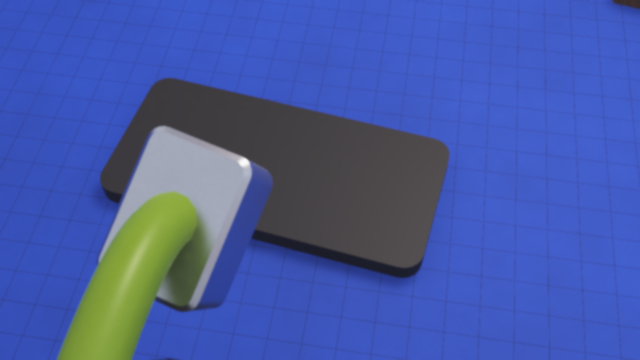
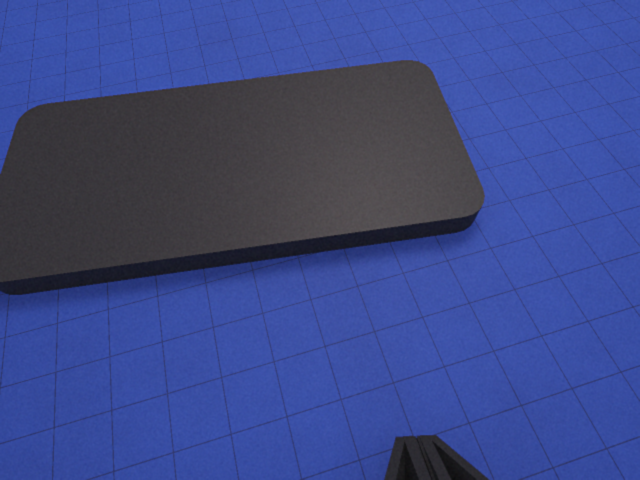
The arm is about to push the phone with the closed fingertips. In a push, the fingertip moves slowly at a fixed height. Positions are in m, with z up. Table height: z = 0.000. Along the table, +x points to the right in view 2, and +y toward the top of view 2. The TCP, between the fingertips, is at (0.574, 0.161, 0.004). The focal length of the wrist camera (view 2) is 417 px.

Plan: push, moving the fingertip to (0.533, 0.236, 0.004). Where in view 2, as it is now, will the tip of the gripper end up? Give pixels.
(257, 191)

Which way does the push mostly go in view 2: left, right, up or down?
up

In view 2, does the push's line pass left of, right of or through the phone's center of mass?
Through it

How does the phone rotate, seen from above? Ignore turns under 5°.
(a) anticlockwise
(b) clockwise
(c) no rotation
c

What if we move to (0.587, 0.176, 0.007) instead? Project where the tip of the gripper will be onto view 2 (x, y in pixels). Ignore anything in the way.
(465, 386)
